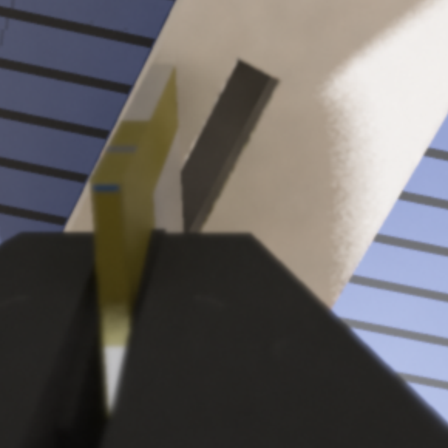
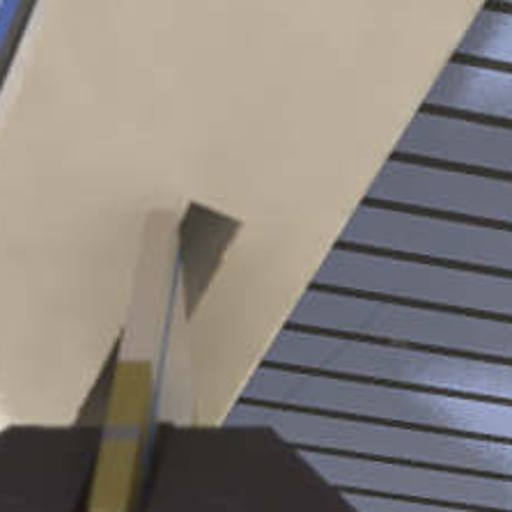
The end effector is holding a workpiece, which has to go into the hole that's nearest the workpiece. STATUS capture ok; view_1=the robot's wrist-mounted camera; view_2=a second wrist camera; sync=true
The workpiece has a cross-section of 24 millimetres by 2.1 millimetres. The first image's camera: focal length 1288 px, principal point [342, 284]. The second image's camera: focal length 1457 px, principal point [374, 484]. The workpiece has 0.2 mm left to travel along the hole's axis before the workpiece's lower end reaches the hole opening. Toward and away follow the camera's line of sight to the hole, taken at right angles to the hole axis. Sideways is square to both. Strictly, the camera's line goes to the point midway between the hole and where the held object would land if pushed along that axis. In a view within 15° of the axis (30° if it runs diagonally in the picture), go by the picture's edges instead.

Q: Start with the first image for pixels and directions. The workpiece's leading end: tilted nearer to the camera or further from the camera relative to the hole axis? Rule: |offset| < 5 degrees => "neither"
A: neither
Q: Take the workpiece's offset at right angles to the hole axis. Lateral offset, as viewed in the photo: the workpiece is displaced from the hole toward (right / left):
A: Left
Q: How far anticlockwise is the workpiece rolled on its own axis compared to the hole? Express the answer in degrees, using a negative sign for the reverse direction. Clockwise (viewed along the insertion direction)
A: 28.2
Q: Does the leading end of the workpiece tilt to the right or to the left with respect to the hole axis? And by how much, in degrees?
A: left, 0.8 degrees
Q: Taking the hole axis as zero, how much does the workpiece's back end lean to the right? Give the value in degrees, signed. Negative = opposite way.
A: 0.8
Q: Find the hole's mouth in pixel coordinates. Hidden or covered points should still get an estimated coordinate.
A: [194, 193]
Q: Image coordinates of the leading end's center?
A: [170, 193]
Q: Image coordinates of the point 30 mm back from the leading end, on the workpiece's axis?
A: [121, 335]
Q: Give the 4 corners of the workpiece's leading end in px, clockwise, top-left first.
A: [151, 63], [175, 63], [187, 313], [165, 313]
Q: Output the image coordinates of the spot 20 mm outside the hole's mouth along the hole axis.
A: [166, 277]
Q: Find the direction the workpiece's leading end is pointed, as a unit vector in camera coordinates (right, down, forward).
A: [-0.01, -0.40, 0.92]
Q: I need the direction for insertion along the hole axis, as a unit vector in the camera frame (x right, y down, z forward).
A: [0.00, -0.39, 0.92]
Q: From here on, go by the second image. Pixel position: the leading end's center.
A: [175, 339]
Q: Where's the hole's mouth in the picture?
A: [148, 337]
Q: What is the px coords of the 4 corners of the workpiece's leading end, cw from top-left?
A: [147, 208], [176, 208], [199, 453], [175, 453]
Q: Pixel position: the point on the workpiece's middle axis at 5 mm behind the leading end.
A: [169, 379]
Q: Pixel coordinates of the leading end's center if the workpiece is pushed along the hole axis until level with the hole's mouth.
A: [175, 337]
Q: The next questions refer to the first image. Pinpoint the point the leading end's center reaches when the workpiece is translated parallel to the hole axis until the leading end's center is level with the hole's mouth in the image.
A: [170, 192]
